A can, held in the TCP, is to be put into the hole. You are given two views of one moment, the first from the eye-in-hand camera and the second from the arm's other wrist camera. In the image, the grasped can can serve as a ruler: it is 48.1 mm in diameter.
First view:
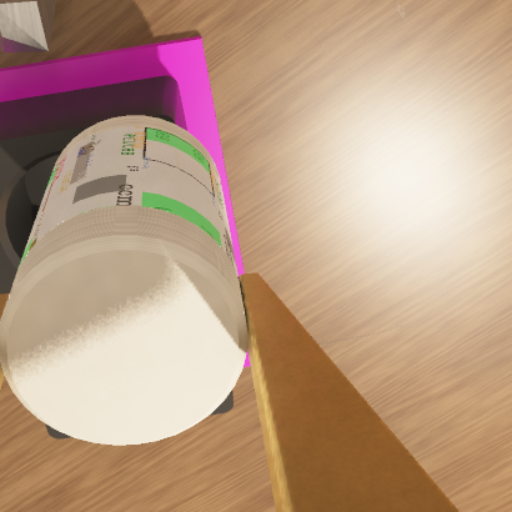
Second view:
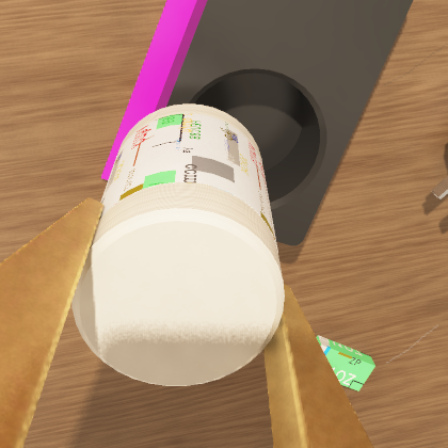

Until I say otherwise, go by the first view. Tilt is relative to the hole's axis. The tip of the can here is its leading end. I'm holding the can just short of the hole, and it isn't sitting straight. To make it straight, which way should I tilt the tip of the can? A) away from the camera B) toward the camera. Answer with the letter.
B
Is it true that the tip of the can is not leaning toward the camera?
Yes
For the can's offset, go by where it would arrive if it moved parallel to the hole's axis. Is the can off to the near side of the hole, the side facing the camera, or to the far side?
near
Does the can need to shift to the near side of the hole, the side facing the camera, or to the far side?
far
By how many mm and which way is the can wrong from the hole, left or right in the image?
11.9 mm right
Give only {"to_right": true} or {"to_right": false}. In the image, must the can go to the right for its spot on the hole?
{"to_right": false}
